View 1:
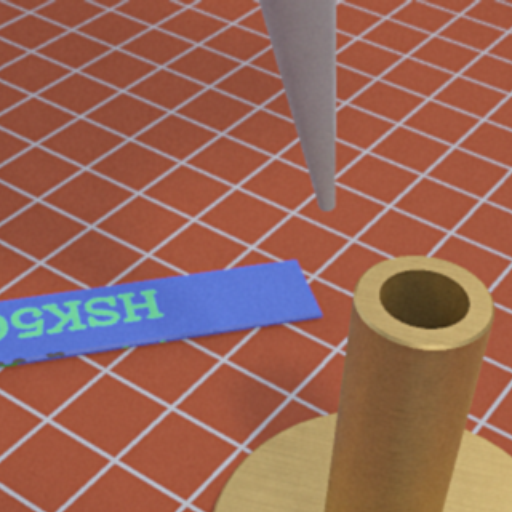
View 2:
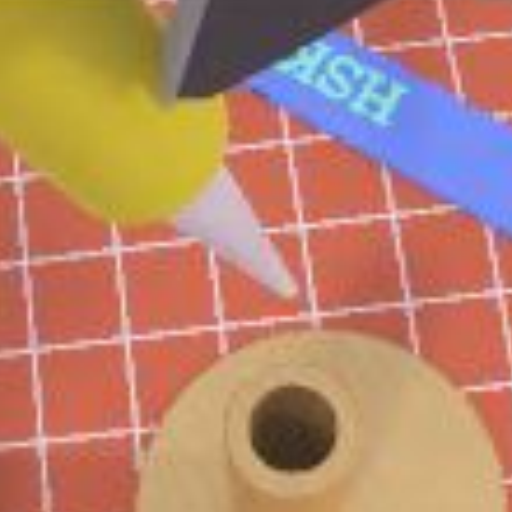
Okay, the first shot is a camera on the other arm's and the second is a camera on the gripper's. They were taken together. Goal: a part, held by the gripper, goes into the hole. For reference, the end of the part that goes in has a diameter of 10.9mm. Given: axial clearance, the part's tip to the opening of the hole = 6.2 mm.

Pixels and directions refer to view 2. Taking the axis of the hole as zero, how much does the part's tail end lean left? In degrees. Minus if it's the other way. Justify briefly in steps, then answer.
Lower end at (289, 290)
50 mm back along its center line: (143, 140)
If it were straight, that would be at (293, 122)
The difference has a component of 150.7 px left
At about 10.44 px/mm, that's 150.7 / 10.44 = 14.4 mm
Its tail end leans asin(14.4 / 50) = 17° that way, so its lower end points right
=> 17

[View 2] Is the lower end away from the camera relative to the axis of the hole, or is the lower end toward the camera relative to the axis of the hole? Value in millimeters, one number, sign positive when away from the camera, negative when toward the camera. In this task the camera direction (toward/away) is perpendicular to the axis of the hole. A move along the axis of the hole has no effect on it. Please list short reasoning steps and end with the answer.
View 2: lower end at (289, 290), hole at (293, 428)
View 1: lower end at (327, 204), hole at (424, 298)
Let g be the gap along the axis, d the offset away from view 2's camera, and s the offset to the right in view 2
s ≈ -1.5 mm
In view 2 it looks 17.3 mm out along the axis: 0.23 g + 0.97 d + 0.02 s = 17.3
In view 1 it looks 9.6 mm out along the axis: 0.77 g + 0.34 d + 0.54 s = 9.6
Solving: g = 6.3 mm, d = 16.4 mm
=> 16.4

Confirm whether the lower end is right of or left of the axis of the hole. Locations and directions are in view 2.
left
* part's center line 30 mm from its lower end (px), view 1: (300, 17)
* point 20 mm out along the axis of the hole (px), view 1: (451, 165)
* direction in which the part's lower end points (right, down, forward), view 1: [0.14, 0.52, 0.84]
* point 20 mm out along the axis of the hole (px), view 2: (296, 388)
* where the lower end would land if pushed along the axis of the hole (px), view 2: (288, 305)
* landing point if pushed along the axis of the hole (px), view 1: (323, 242)
